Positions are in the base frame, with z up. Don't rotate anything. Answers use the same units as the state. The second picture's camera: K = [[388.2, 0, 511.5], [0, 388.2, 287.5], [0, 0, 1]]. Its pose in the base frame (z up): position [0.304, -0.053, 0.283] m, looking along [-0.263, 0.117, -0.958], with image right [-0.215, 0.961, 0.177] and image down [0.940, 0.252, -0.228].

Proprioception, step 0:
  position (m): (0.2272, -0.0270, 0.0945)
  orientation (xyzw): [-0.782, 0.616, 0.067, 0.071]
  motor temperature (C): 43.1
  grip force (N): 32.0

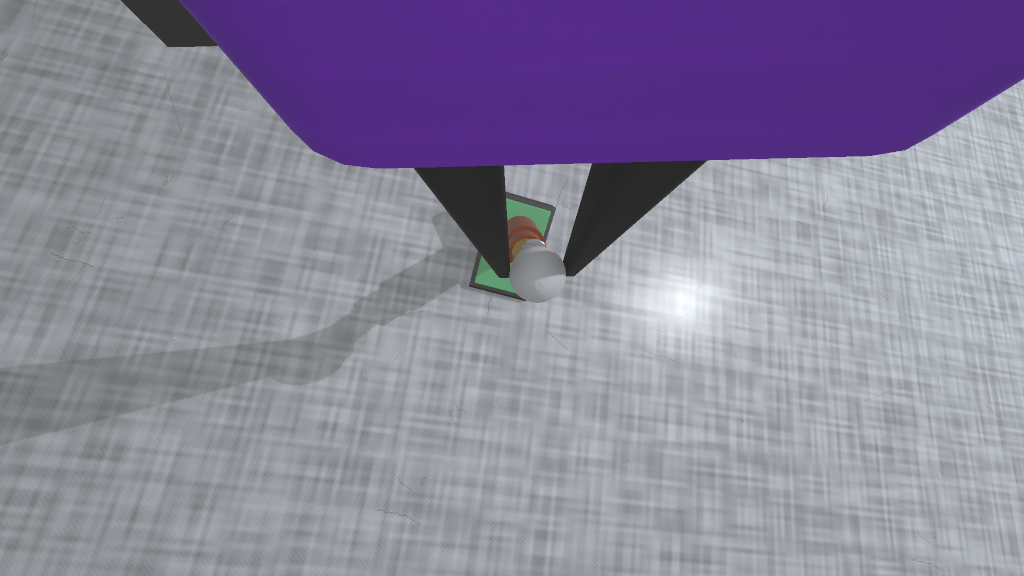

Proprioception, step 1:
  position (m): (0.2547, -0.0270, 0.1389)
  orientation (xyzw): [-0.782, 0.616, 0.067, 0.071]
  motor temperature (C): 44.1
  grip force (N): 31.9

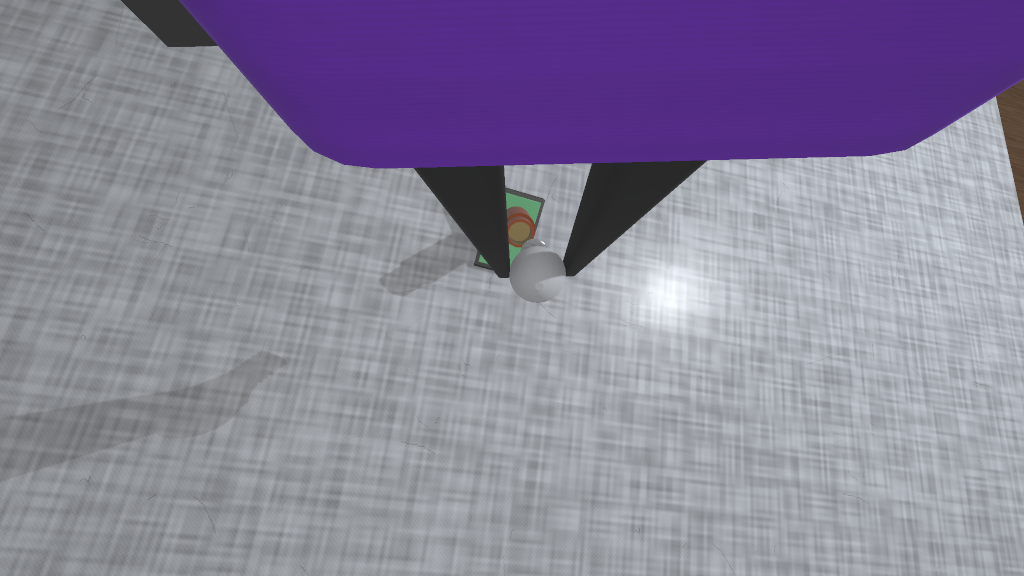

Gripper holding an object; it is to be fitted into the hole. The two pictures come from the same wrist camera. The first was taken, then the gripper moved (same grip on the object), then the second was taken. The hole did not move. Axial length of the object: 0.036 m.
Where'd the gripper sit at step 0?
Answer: (0.2272, -0.0270, 0.0945)
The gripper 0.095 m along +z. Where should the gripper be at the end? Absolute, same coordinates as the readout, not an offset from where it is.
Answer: (0.2547, -0.0270, 0.2339)
